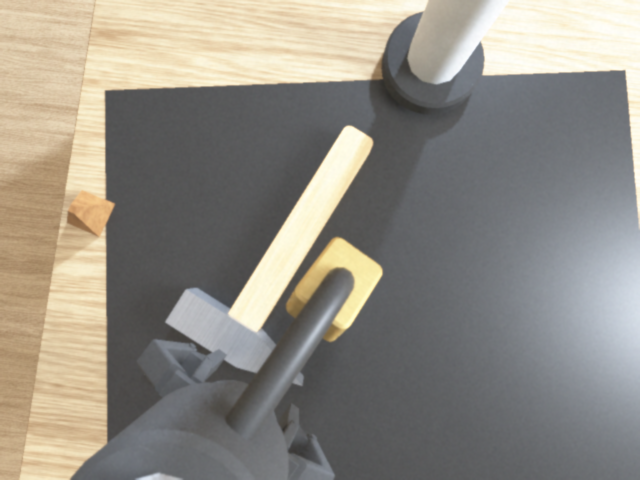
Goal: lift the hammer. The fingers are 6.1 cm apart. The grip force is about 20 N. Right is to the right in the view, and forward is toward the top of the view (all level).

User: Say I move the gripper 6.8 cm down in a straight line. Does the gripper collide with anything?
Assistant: Yes.
